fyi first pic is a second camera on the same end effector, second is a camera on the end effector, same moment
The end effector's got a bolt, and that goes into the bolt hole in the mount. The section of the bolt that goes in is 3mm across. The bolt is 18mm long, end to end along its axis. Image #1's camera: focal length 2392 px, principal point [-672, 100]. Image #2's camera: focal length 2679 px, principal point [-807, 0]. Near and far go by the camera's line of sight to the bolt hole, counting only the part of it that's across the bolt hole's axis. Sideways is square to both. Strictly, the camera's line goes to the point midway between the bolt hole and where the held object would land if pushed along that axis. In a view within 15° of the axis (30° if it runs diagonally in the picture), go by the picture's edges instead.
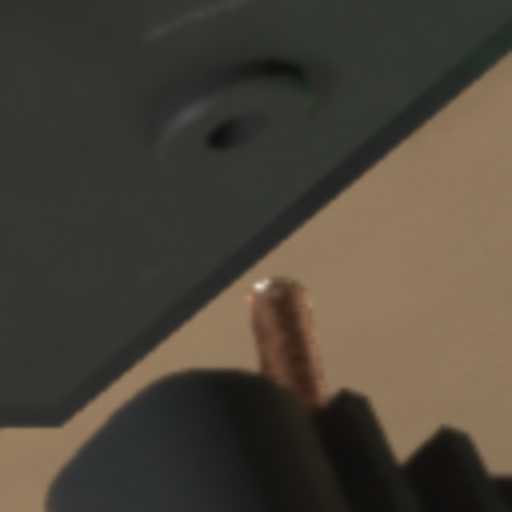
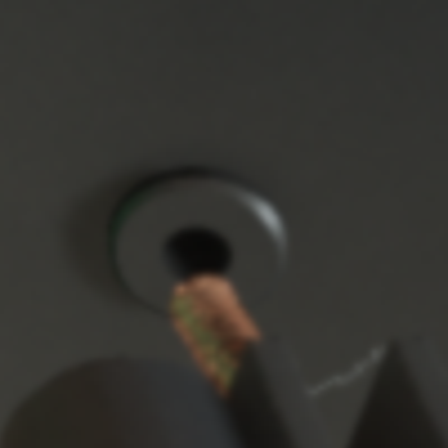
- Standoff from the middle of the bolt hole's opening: 8.3 mm
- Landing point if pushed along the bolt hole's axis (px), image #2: [199, 211]
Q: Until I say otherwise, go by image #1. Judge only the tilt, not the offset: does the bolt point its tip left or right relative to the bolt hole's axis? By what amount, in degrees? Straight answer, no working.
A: Right, 12°
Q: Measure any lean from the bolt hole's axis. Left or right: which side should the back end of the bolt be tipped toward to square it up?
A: Right
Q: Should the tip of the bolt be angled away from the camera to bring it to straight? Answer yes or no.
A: no
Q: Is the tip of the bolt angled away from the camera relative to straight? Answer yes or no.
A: yes
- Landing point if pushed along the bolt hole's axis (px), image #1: [208, 159]
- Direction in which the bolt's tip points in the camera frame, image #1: [0.09, -0.77, 0.64]
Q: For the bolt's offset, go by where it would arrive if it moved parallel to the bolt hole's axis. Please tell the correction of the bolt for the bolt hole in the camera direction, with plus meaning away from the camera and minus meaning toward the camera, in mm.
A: -1.7 mm
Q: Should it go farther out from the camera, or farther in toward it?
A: Farther in toward the camera, 1.7 mm.
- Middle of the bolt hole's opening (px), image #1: [237, 131]
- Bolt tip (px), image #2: [200, 302]
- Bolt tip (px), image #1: [276, 293]
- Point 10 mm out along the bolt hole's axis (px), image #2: [198, 368]
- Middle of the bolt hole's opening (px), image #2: [196, 255]
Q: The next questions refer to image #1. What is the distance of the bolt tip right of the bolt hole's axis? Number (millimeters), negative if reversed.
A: -1.9
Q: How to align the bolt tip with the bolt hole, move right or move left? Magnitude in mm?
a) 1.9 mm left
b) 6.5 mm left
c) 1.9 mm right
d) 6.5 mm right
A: c
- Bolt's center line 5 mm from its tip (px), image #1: [292, 375]
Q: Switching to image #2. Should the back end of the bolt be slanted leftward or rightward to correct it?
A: It should be slanted leftward.
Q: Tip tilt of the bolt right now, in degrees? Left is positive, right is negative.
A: +18°
